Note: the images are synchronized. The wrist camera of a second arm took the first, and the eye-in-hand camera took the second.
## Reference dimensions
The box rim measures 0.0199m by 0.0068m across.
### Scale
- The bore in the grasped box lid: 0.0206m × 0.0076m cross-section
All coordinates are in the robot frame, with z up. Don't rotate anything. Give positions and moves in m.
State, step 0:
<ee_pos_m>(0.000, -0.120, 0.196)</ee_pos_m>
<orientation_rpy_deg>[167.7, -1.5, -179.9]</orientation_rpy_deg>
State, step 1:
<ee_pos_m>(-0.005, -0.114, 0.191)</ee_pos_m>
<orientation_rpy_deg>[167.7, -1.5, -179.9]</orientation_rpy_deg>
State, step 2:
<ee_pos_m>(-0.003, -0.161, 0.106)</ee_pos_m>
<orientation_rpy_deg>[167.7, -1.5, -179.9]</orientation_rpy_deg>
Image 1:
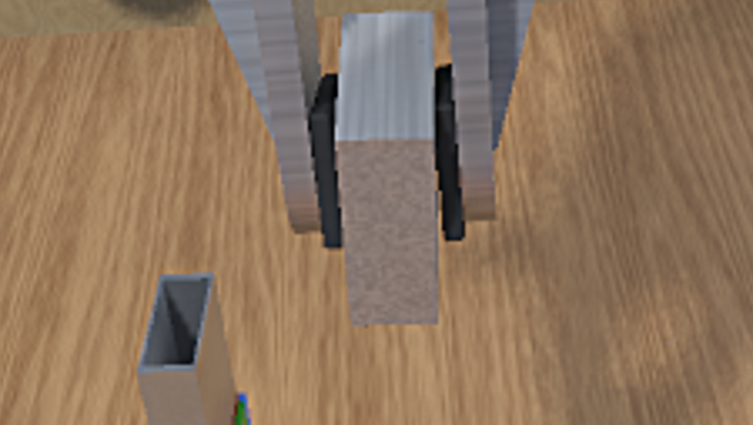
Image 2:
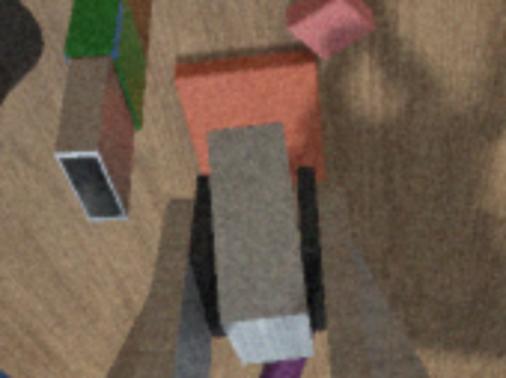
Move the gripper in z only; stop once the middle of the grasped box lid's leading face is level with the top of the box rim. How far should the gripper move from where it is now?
(0.000, 0.000, -0.003)
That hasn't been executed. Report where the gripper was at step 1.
(-0.005, -0.114, 0.191)
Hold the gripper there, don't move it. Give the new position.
(-0.003, -0.161, 0.106)
